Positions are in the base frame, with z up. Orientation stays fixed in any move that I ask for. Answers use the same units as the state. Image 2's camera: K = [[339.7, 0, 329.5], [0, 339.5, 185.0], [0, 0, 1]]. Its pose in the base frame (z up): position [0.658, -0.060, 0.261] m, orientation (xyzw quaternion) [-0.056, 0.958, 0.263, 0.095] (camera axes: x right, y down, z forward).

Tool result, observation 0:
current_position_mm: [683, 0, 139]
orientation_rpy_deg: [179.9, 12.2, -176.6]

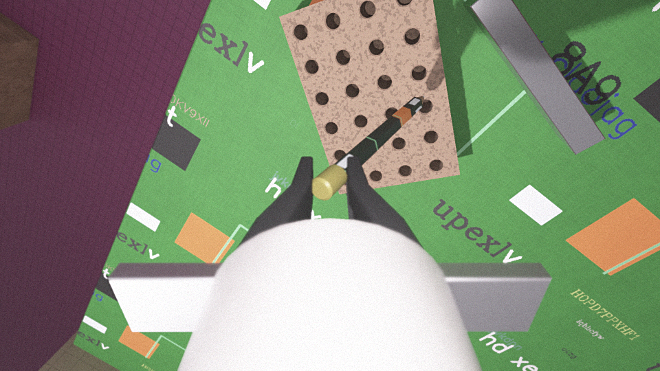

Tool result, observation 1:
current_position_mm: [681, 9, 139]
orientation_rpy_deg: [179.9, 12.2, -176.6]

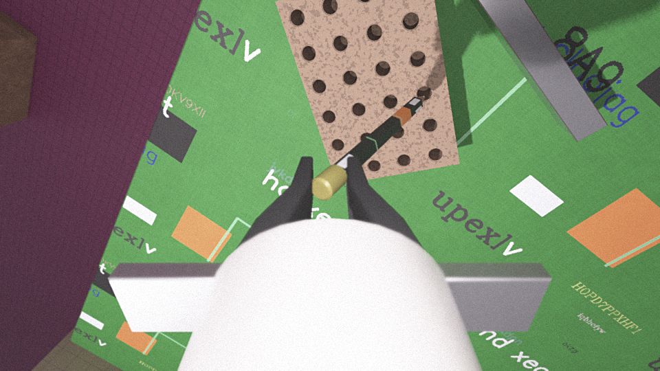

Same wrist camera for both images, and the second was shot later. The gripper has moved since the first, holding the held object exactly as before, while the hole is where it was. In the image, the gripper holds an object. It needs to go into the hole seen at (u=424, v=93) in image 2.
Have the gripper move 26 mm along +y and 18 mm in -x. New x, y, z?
[663, 35, 139]

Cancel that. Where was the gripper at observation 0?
[683, 0, 139]
